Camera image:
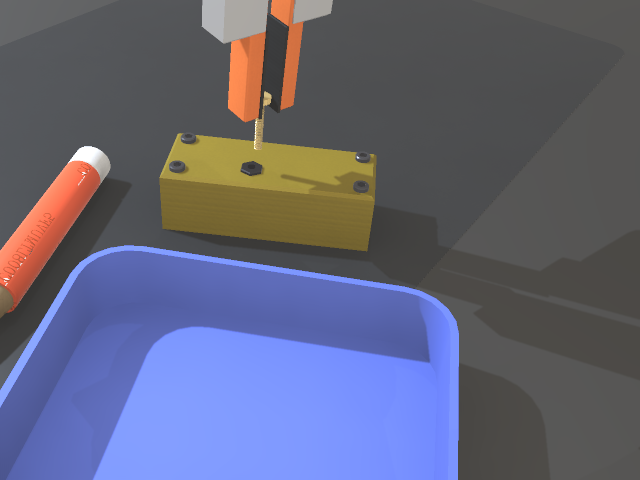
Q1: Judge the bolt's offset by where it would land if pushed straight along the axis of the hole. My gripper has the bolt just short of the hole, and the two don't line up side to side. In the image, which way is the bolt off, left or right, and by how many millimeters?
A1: Right, 2.1 mm
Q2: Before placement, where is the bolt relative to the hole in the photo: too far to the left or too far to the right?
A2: It's too far to the right.
